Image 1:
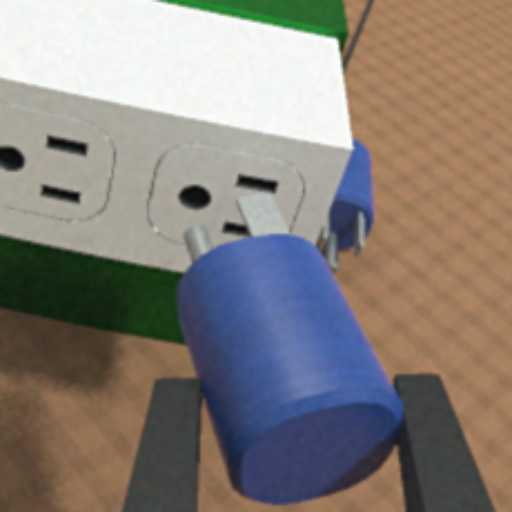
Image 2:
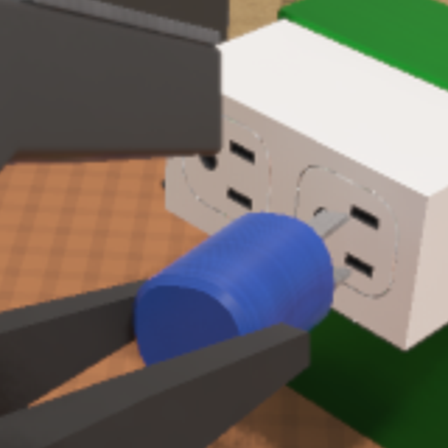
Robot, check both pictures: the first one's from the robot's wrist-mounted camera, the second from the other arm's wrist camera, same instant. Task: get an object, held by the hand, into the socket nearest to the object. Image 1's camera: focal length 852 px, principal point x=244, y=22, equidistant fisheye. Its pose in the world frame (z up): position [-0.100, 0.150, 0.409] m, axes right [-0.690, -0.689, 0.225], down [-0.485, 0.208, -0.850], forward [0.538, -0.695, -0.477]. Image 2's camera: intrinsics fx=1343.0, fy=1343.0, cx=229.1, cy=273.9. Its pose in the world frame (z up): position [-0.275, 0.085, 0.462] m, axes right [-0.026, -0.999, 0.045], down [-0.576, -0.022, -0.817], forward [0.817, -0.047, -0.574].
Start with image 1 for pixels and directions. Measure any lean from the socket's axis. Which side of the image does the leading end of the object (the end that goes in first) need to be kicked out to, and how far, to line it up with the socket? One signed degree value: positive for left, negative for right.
-16°

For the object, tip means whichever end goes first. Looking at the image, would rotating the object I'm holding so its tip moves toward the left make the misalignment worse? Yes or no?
Yes

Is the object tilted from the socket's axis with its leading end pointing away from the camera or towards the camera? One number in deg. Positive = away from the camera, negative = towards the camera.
5

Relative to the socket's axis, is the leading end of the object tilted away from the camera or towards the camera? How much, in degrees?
Away, 5 degrees

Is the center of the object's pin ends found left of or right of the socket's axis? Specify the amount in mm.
Right, 1 mm

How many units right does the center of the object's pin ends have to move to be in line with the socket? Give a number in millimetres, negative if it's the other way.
-1

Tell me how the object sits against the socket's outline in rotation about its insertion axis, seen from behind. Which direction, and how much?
Counterclockwise, 13 degrees

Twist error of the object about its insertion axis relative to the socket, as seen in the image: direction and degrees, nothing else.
counterclockwise 13°

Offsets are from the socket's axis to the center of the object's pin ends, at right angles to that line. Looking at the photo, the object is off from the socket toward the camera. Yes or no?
Yes

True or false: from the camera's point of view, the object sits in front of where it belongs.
True

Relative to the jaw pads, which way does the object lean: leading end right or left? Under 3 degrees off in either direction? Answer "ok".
Left

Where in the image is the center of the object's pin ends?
x=226, y=228

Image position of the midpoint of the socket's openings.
x=224, y=203

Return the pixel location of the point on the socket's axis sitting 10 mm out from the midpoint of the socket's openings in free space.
x=222, y=237

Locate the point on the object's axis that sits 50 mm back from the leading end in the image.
x=310, y=434

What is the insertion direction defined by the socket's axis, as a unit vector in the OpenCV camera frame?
[0.02, -0.49, 0.87]

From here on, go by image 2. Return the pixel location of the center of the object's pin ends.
x=316, y=239

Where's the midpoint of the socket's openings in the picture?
x=344, y=232

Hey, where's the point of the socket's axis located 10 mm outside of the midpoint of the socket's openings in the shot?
x=314, y=248

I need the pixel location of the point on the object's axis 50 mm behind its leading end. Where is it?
x=199, y=332

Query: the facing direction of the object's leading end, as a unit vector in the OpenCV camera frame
[0.49, -0.37, 0.79]

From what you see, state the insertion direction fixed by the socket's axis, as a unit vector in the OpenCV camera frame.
[0.70, -0.38, 0.60]

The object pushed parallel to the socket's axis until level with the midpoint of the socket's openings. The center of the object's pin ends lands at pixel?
x=345, y=223

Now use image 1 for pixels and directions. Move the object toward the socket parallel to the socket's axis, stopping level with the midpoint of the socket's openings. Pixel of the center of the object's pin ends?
x=228, y=194

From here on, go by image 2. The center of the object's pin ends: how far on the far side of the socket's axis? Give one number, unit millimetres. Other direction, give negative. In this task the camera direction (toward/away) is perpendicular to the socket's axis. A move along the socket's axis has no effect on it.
-2

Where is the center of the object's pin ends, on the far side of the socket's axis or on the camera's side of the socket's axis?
Camera's side
